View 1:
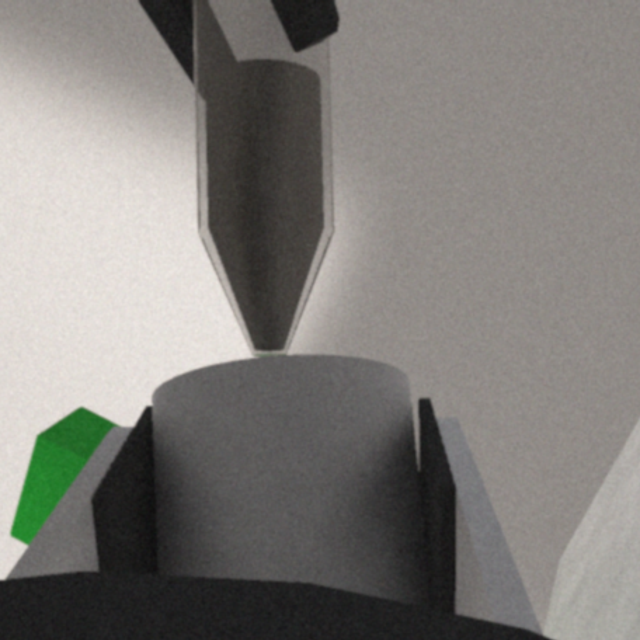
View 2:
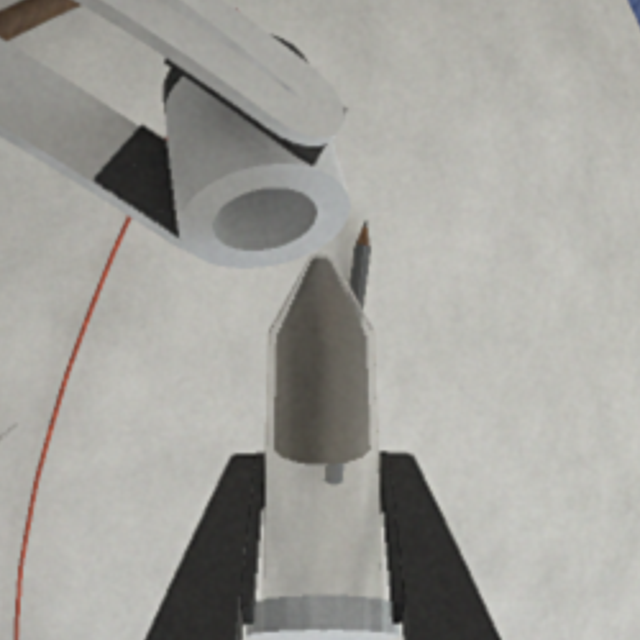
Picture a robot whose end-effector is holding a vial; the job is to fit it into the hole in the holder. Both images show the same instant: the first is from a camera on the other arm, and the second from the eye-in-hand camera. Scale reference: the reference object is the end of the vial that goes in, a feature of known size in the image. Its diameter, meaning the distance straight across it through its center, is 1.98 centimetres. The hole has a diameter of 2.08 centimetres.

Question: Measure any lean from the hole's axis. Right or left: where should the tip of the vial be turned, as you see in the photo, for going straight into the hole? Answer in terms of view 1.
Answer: right
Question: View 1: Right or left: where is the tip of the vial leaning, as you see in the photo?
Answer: left
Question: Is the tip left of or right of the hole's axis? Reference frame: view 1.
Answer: Left
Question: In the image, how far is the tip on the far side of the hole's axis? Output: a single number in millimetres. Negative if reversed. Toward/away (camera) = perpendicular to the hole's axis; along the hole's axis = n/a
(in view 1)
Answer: 10.2
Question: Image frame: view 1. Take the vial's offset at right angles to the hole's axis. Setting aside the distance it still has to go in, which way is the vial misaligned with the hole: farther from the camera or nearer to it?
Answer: Farther
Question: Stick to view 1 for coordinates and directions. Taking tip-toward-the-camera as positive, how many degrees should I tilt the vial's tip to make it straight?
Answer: 11 degrees
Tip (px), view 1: (269, 355)
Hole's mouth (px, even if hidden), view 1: (281, 394)
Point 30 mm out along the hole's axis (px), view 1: (267, 187)
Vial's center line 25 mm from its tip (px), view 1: (265, 183)
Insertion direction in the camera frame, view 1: [0.08, 0.97, -0.24]
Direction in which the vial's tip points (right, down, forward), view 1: [0.03, 1.00, -0.05]
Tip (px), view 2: (320, 260)
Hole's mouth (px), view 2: (265, 221)
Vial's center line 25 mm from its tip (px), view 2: (321, 371)
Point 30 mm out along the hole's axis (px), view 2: (292, 353)
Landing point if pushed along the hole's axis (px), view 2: (312, 225)
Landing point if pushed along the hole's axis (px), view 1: (273, 413)
